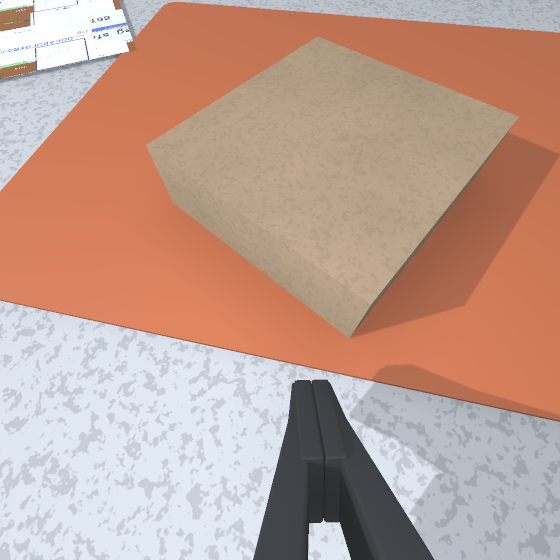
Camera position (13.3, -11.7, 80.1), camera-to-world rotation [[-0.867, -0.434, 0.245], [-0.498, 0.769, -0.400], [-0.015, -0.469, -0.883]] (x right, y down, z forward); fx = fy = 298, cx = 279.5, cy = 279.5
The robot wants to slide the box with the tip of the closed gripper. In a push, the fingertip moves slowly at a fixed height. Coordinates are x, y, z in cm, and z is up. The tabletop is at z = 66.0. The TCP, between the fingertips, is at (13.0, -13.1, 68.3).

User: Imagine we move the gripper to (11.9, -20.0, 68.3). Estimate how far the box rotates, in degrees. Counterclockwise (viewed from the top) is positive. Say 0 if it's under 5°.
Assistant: 15

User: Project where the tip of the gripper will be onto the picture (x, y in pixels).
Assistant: (401, 275)

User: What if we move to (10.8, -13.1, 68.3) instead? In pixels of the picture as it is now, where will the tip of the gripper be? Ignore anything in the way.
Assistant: (365, 439)

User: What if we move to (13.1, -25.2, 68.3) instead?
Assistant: (413, 191)

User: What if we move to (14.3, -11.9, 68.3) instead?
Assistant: (262, 418)

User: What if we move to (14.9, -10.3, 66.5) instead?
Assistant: (231, 449)
